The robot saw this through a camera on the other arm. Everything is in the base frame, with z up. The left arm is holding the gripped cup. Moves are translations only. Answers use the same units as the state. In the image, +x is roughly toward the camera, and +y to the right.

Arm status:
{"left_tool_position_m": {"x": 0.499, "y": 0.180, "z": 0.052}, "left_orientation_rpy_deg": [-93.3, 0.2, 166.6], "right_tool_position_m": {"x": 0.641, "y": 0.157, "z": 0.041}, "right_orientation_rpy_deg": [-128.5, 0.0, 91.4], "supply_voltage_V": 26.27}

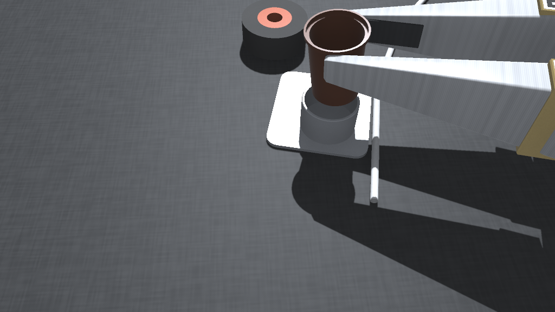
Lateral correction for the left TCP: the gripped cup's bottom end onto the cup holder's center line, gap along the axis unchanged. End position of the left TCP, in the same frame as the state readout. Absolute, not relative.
{"x": 0.504, "y": 0.178, "z": 0.052}
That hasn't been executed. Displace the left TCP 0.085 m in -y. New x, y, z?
{"x": 0.499, "y": 0.095, "z": 0.052}
